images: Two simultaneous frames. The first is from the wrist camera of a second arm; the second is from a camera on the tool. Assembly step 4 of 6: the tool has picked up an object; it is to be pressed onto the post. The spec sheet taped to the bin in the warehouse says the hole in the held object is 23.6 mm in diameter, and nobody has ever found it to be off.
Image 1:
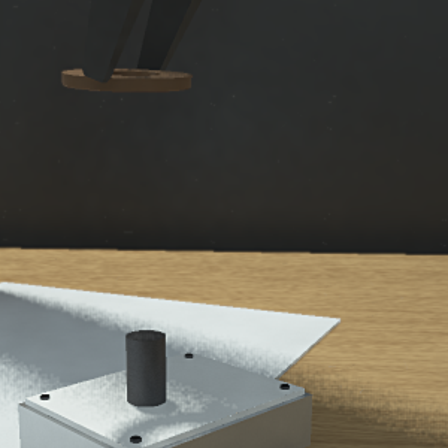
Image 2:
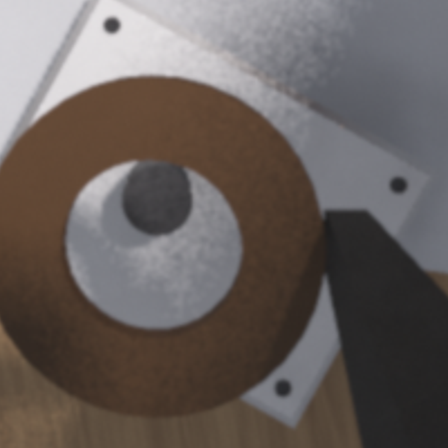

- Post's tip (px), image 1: [145, 335]
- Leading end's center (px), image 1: [126, 85]
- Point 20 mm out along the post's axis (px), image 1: [144, 283]
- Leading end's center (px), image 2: [153, 242]
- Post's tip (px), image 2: [157, 200]
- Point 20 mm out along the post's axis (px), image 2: [156, 213]
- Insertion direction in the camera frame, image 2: [0.02, -0.02, 1.00]
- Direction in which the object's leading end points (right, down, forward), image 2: [0.10, -0.10, 0.99]
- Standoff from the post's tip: 90.6 mm
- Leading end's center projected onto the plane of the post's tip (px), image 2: [157, 174]
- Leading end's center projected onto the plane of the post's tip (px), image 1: [131, 334]

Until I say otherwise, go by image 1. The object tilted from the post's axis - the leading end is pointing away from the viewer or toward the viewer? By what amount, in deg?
6° away

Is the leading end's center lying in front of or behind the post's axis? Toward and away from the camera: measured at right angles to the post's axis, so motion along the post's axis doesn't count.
Behind

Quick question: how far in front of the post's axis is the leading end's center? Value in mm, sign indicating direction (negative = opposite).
-2.1

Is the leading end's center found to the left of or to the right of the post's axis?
Left

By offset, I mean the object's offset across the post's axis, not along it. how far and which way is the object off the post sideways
5.3 mm left
